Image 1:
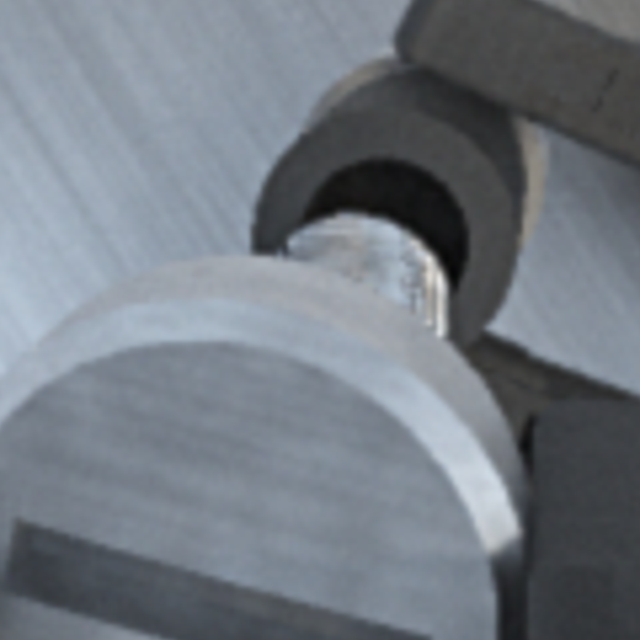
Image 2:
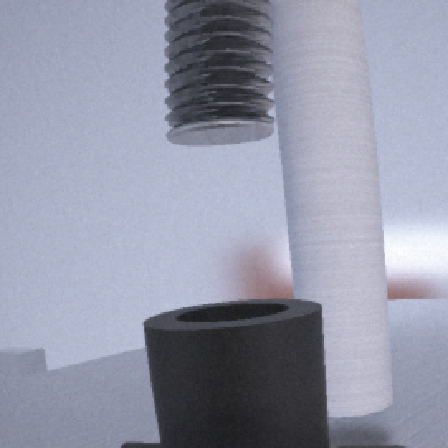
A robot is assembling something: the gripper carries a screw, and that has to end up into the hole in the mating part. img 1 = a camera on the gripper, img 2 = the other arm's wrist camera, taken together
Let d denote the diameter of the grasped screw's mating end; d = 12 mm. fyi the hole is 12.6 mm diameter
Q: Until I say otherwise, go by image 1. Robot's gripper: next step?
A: It's lined up and straight, so guide it straight in.
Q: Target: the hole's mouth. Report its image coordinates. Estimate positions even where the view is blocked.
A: (383, 242)
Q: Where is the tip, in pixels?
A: (355, 306)
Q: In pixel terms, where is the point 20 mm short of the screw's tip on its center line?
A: (312, 398)
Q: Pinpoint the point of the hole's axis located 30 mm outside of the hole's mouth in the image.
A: (328, 349)
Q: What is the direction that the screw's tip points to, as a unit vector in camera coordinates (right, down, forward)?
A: [-0.02, -0.21, 0.98]
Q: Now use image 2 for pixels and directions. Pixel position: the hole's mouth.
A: (232, 311)
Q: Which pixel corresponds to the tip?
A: (220, 137)
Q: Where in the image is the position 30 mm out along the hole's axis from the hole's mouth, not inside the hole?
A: (219, 44)
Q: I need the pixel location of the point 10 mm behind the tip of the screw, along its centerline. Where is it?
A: (219, 51)
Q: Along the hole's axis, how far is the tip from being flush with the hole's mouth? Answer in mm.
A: 19.1 mm
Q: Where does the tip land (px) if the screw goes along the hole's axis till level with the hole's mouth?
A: (231, 312)
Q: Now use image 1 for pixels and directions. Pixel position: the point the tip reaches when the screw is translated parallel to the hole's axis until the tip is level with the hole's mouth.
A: (386, 244)
